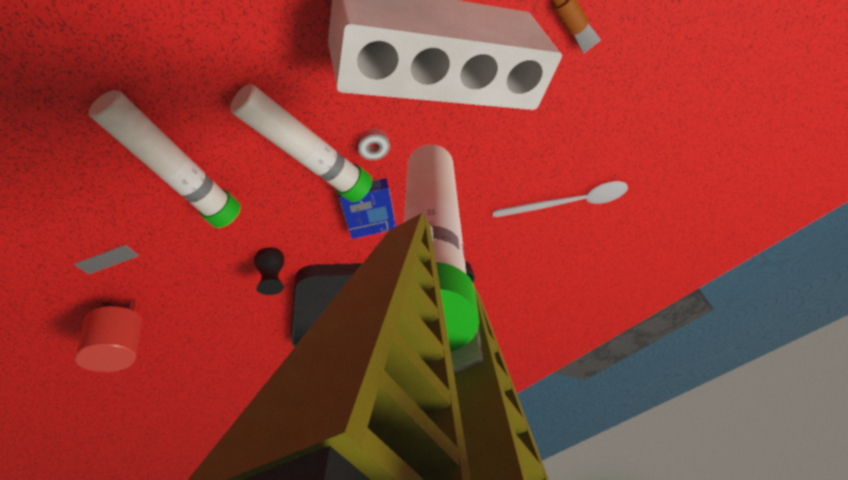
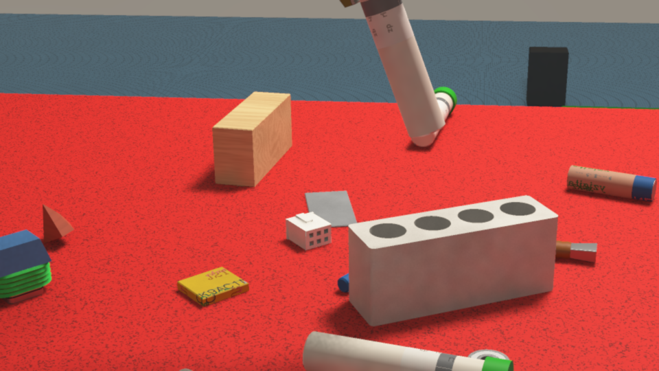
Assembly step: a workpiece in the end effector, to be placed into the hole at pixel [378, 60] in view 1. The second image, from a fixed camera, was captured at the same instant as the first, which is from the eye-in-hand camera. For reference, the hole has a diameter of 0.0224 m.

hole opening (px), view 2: (387, 230)
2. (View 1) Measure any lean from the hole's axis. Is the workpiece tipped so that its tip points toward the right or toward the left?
Its tip points toward the right.
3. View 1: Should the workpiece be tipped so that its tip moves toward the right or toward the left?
Its tip should move toward the left.
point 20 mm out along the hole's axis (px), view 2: (388, 199)
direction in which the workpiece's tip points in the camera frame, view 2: [0.35, 0.91, 0.24]
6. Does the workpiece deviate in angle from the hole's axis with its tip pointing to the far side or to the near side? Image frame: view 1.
far side
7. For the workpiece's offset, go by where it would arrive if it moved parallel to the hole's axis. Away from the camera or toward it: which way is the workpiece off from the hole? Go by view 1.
away
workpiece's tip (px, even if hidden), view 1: (430, 164)
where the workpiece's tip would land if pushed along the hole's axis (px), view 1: (403, 89)
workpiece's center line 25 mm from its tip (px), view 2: (412, 90)
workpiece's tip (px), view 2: (427, 131)
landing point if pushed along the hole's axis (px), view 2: (425, 235)
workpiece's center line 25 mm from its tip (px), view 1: (430, 189)
